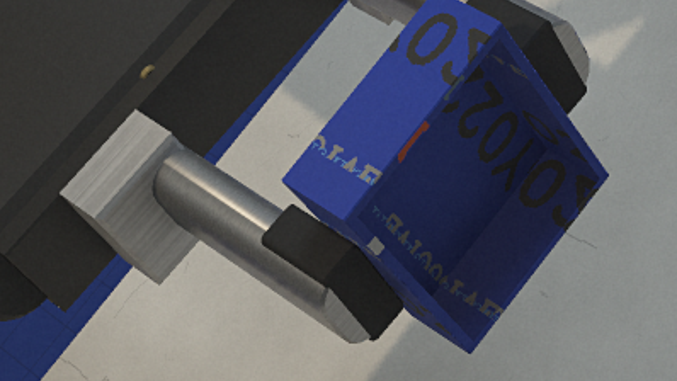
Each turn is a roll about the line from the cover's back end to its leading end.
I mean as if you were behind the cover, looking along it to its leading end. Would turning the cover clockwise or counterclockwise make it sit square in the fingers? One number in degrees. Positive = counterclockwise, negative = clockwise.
3
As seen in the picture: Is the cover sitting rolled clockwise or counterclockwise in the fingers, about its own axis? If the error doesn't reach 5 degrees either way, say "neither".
neither
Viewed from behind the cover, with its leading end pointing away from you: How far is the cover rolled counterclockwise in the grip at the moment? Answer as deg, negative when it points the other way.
-3
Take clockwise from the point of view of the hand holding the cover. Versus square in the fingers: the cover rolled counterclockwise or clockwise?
clockwise
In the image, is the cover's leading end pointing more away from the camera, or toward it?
toward
